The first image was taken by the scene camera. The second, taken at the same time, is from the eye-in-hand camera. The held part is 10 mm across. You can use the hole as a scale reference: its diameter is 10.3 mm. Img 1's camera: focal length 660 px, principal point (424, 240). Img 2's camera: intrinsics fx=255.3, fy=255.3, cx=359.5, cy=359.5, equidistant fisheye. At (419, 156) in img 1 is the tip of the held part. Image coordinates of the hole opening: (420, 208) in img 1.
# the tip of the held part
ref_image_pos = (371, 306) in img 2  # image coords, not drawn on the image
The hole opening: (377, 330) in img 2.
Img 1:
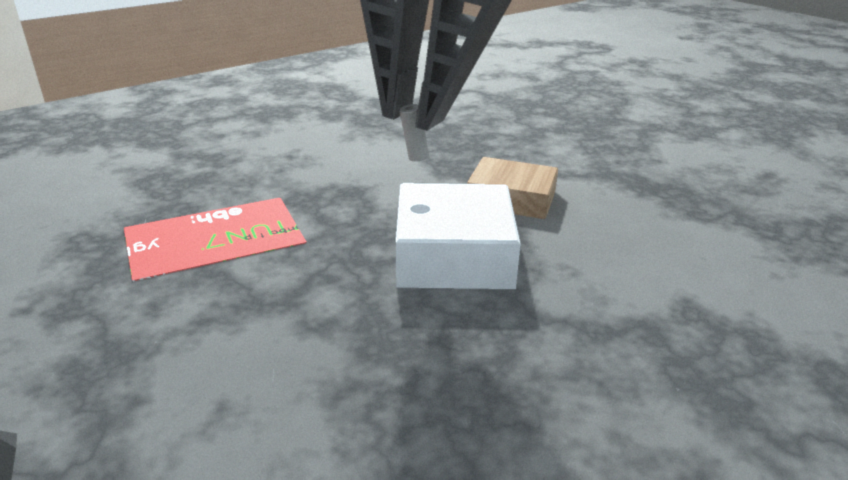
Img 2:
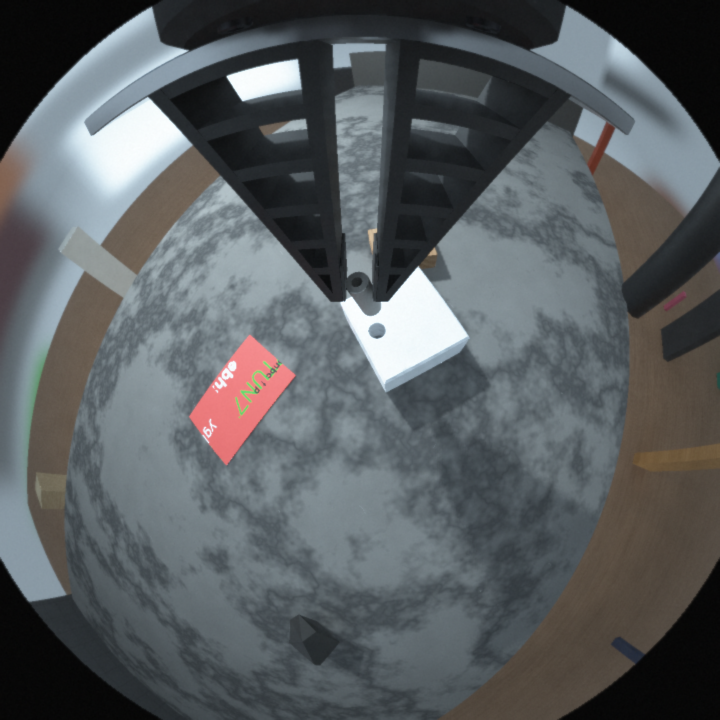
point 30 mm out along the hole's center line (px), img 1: (420, 153)
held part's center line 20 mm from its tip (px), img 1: (411, 117)
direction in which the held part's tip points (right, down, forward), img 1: [0.17, 0.83, 0.53]
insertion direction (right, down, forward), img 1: [-0.01, 0.85, 0.52]
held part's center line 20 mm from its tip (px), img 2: (359, 287)
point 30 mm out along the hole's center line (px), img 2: (373, 304)
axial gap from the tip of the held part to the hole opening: 27.8 mm
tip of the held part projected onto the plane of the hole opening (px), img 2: (375, 330)
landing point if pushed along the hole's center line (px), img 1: (418, 208)
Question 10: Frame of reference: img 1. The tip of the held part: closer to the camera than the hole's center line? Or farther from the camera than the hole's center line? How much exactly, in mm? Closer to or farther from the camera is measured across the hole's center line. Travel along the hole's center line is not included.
farther, 0.6 mm
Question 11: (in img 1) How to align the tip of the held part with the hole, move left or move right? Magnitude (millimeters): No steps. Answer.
right, 0.8 mm
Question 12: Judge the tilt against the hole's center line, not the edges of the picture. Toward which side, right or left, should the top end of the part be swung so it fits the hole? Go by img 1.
right
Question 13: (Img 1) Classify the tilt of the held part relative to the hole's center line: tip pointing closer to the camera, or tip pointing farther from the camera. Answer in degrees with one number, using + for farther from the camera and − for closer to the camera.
1
